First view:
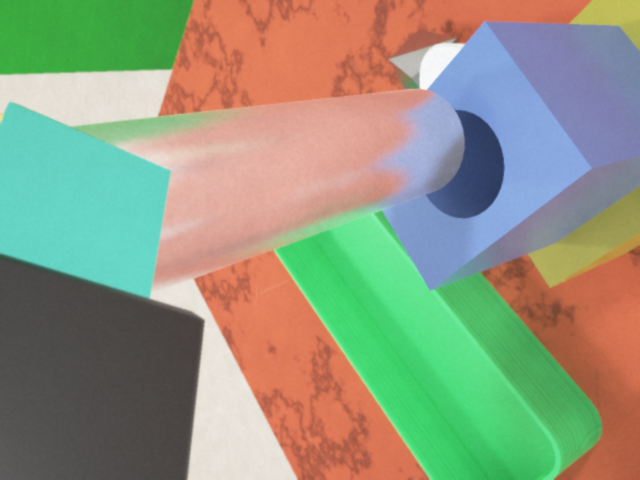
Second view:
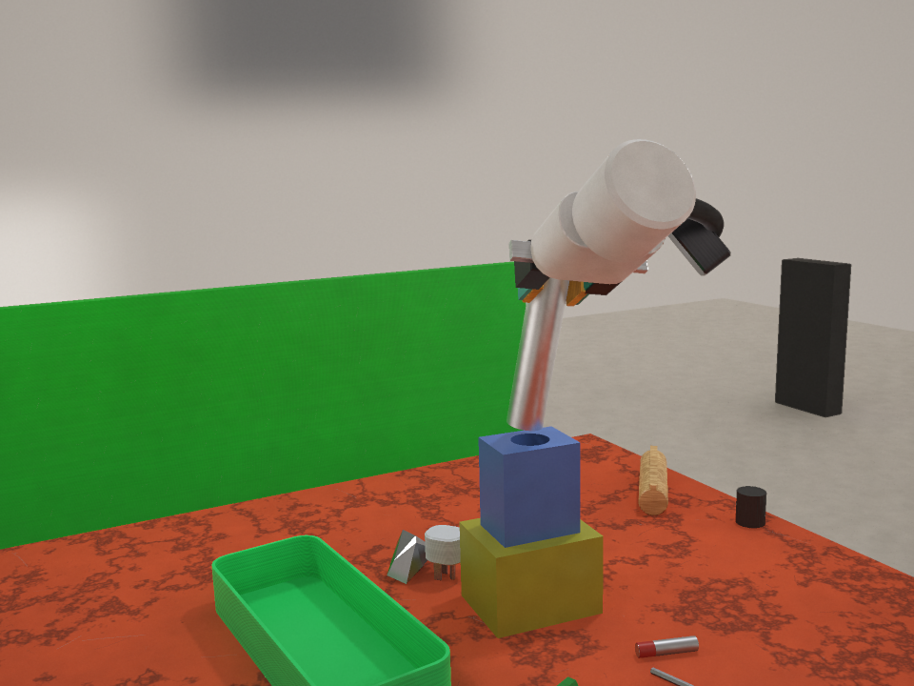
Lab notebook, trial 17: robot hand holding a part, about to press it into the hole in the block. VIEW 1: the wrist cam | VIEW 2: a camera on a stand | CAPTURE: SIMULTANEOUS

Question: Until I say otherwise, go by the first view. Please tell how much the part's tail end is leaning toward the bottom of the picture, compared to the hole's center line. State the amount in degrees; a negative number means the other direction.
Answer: 3
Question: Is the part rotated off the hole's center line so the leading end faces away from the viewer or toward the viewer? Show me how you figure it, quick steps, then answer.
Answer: If it were straight, the part would be seen about 42° from end-on
It's seen about 31° from end-on
Its tail end leans 42 - 31 = 11° toward the viewer, so its leading end points away from the viewer
So: away
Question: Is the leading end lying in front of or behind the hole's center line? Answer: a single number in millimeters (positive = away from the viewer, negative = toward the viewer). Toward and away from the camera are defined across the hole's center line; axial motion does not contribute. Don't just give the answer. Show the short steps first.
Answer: The first view: leading end at [416, 142], hole at [457, 165]
The second view: leading end at [524, 423], hole at [530, 439]
Let g be the gap along the axis, d the offset away from the first view's camera, and s the offset downward in the first view
s ≈ -8.0 mm
In the first view it looks 9.6 mm out along the axis: 0.62 g + 0.78 d + 0.03 s = 9.6
In the second view it looks 12.1 mm out along the axis: 0.95 g + 0.02 d - 0.31 s = 12.1
Solving: g = 10.0 mm, d = 4.6 mm
So: 4.6
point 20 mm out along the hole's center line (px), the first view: [408, 174]
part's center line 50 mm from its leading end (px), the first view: [294, 170]
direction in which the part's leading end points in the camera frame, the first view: [0.63, -0.24, 0.74]
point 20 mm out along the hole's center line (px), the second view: [529, 414]
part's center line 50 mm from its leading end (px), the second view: [535, 362]
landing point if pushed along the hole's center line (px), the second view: [524, 436]
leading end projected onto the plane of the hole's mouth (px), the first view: [440, 138]
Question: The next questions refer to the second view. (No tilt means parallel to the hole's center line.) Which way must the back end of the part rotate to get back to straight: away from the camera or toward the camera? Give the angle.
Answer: Away from the camera, 3°
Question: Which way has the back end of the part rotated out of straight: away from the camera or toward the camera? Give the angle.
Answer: Toward the camera, 3°
